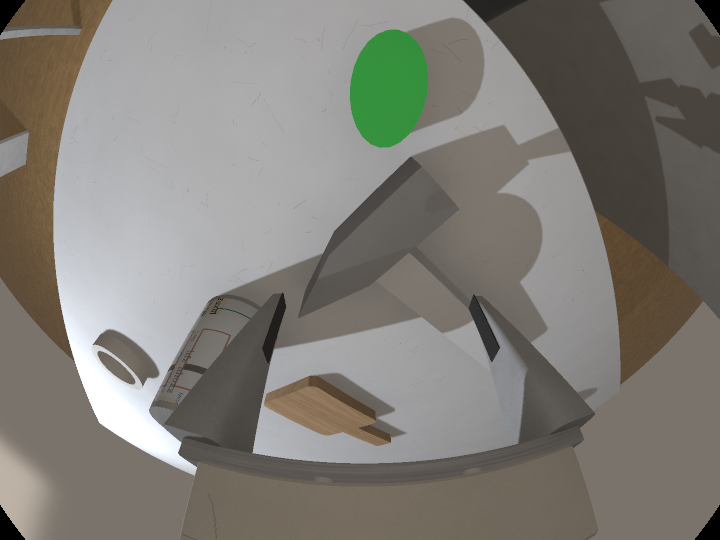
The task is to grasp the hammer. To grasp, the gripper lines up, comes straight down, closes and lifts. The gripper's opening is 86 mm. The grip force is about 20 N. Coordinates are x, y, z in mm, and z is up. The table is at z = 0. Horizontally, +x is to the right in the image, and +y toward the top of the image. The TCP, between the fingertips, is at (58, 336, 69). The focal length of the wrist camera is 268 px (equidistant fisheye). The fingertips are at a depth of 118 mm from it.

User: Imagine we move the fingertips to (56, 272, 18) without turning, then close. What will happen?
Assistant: A finger hits the hammer on the way in.

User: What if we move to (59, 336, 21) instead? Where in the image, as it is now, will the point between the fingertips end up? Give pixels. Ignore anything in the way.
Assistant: (377, 249)

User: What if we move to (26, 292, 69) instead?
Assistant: (318, 361)
